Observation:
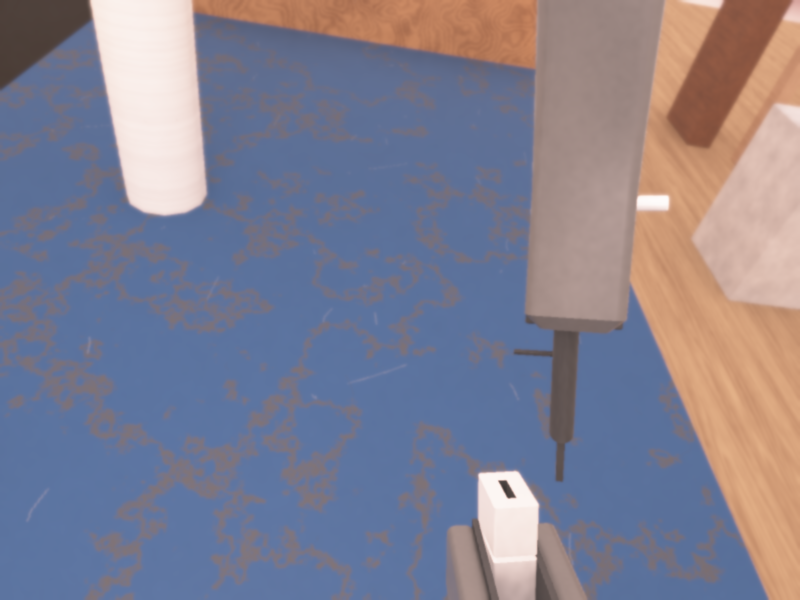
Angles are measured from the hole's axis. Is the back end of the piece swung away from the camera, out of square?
No
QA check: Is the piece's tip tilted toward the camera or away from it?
The tip is tilted 2.3° away from the camera.
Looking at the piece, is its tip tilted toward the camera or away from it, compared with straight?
away
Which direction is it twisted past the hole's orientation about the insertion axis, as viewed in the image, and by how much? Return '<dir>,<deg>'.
clockwise,20.0
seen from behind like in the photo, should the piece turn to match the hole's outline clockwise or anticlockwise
anticlockwise
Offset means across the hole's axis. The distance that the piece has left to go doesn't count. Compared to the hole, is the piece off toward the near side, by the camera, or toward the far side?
Toward the far side, 3 mm.
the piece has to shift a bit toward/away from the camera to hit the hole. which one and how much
toward, 3 mm
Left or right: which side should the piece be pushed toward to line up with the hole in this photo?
left
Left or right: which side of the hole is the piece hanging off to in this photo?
right
